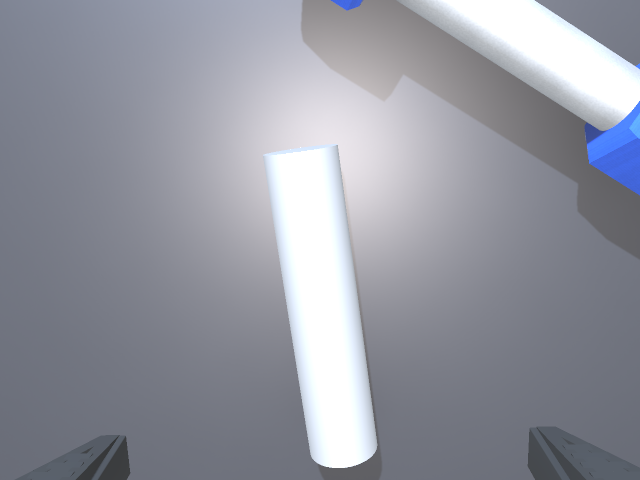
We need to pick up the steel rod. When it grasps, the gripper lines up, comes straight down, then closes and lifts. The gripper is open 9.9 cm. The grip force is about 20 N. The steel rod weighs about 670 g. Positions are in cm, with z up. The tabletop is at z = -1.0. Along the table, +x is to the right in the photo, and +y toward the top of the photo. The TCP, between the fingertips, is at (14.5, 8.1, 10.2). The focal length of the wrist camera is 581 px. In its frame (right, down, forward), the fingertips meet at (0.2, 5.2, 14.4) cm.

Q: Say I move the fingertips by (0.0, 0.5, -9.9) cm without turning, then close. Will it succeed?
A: Yes

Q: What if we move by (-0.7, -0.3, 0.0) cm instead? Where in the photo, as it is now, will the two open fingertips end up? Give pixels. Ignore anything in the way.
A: (102, 465) and (498, 458)

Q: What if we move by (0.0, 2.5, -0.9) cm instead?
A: (133, 347) and (524, 337)
